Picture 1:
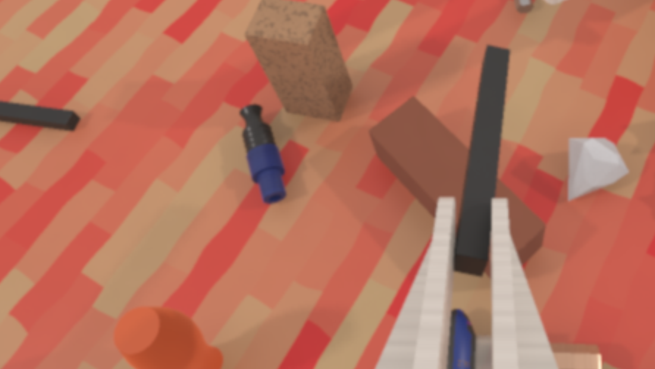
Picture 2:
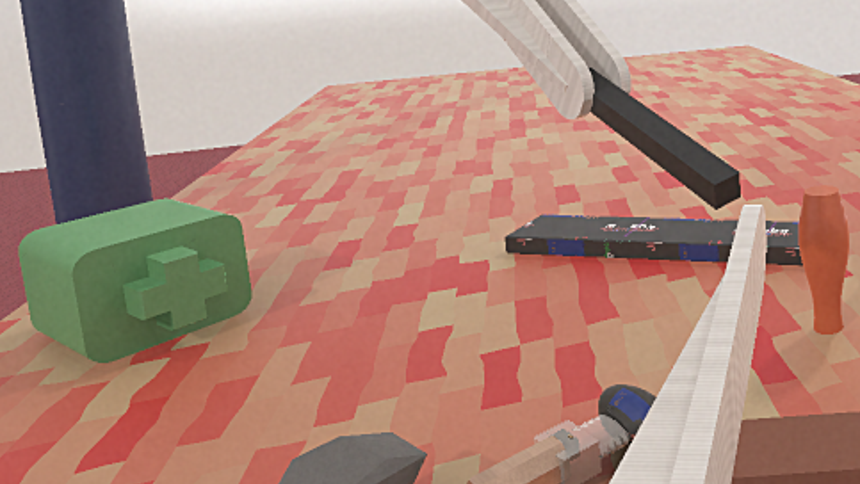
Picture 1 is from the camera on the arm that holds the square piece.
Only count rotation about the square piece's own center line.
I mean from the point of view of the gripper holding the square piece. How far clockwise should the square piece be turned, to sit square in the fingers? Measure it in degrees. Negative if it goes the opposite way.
-11
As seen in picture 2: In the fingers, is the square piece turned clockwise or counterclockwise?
counterclockwise
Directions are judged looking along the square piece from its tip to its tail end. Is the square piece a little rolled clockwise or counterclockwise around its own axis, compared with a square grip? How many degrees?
counterclockwise, 11 deg
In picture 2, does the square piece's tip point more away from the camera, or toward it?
toward
